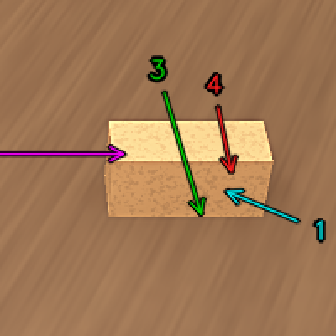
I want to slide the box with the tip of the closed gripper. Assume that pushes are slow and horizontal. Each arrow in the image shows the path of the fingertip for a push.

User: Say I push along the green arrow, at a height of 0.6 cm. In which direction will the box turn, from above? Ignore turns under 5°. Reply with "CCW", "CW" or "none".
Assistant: CW
